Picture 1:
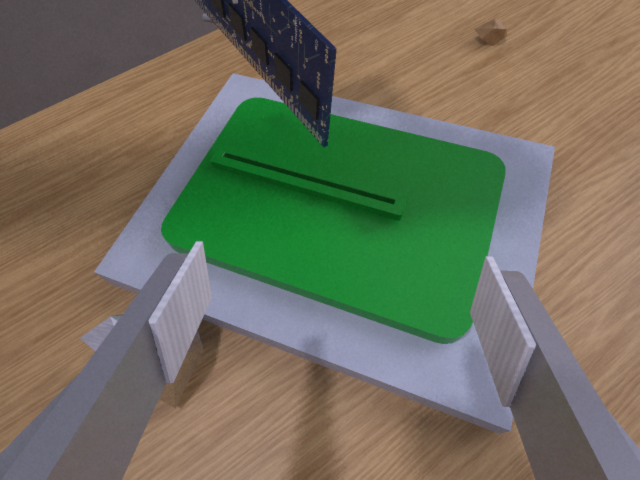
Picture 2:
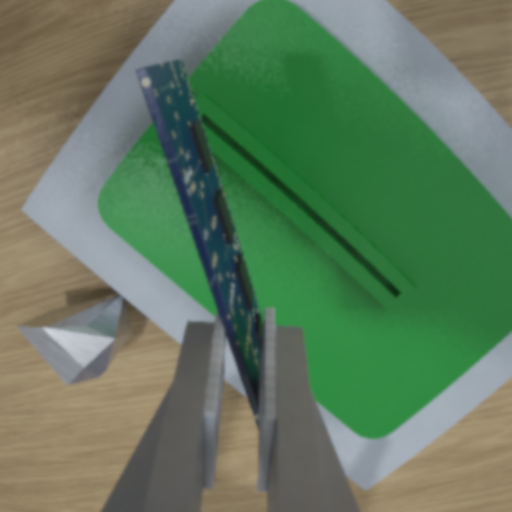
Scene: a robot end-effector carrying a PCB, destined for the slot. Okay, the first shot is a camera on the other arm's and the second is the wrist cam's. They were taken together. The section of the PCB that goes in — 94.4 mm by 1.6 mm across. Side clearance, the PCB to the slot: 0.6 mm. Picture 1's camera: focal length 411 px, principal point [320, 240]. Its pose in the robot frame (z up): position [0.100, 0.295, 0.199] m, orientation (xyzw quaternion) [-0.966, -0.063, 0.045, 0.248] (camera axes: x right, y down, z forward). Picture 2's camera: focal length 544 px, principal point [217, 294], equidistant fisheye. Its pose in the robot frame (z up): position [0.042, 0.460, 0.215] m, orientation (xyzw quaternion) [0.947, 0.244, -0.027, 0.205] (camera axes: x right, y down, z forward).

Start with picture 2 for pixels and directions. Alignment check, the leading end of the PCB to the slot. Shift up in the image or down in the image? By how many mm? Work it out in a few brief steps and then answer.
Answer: Leading end at [244, 267], slot at [304, 207]
Gap along the axis ≈ 71.9 mm
Pushed straight in, it lands at [265, 199]
Its miss has a component of 6.3 px up in the image
Scale that way ≈ 2.8 px/mm
Offset = 6.3 / 2.8 = 2.2 mm
Answer: 2.2 mm down
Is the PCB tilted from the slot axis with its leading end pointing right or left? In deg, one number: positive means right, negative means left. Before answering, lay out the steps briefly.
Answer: Leading end at [244, 267]
30 mm back along its center line: [239, 335]
If it were straight, that would be at [225, 324]
The difference has a component of 13.8 px right
At about 5.75 px/mm, that's 13.8 / 5.75 = 2.4 mm
Its back end leans asin(2.4 / 30) = 5° that way, so its leading end points left
Answer: -5
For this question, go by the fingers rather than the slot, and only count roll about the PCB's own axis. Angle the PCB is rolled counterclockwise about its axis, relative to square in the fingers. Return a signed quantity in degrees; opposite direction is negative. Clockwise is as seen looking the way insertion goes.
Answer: 18
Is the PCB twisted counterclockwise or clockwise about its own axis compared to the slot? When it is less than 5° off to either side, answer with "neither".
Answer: Clockwise
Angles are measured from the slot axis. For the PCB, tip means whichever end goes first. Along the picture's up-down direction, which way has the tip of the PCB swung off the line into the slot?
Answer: Upward
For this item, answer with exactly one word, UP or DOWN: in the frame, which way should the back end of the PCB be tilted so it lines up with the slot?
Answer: UP
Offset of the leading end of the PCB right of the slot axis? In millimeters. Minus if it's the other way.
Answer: -13.7
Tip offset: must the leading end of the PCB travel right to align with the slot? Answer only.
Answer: Yes
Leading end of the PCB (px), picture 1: [249, 61]
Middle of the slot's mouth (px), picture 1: [304, 176]
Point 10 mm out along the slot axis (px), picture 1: [303, 164]
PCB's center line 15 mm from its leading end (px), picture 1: [244, 23]
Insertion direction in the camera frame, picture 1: [0.06, 0.48, 0.87]
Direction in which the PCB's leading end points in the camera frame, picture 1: [-0.04, 0.45, 0.89]
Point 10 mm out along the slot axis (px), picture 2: [304, 214]
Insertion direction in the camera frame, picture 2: [0.15, -0.38, 0.91]
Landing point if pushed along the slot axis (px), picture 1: [278, 181]
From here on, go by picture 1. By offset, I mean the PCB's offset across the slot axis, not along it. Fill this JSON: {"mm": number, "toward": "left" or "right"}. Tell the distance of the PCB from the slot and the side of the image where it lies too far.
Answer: {"mm": 13.9, "toward": "left"}
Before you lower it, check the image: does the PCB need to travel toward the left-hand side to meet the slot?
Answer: No
